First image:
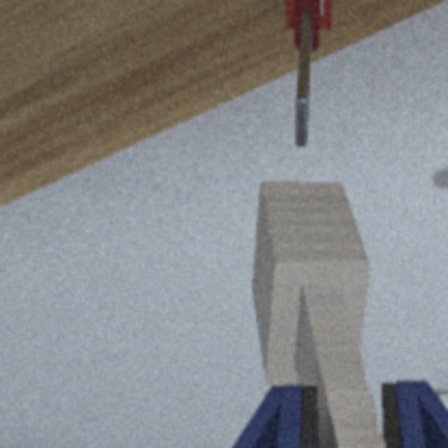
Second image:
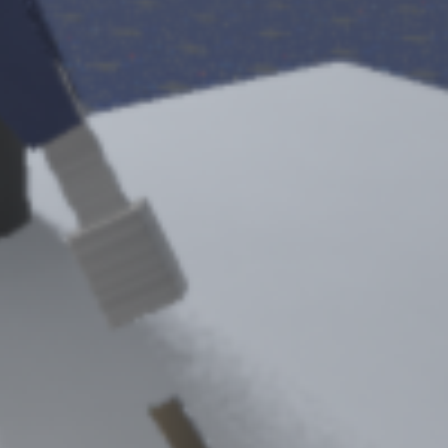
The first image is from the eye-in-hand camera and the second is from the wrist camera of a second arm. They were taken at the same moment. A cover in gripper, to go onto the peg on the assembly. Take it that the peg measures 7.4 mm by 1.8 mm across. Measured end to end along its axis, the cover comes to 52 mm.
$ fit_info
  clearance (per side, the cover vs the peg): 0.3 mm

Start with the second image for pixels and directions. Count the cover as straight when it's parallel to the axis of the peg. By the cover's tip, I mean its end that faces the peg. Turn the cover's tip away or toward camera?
away

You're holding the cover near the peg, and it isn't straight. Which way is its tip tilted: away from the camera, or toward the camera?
toward

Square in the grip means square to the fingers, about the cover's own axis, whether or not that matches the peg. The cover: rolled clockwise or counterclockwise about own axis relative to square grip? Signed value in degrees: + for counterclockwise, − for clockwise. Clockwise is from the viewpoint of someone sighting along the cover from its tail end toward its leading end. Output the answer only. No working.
-7

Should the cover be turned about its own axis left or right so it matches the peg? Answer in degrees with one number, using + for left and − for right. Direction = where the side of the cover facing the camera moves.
-4

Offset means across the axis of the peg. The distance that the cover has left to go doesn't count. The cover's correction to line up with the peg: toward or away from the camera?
Away

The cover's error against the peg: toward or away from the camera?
Toward
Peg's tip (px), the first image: (301, 124)
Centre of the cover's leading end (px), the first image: (296, 237)
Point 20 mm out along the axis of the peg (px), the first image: (298, 180)
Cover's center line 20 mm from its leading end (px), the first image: (317, 324)
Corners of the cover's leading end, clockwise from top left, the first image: (259, 179), (343, 181), (332, 292), (251, 292)
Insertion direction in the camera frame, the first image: [-0.04, -0.34, 0.94]
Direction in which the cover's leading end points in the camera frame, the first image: [-0.17, -0.39, 0.90]
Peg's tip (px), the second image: (161, 400)
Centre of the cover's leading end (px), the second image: (150, 307)
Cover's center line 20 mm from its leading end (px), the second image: (106, 218)
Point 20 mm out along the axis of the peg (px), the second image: (112, 321)
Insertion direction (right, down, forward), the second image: [0.53, 0.77, 0.34]
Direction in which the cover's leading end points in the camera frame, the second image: [0.46, 0.86, 0.24]
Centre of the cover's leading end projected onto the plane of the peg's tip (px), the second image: (196, 383)
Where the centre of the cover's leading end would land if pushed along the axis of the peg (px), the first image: (300, 179)
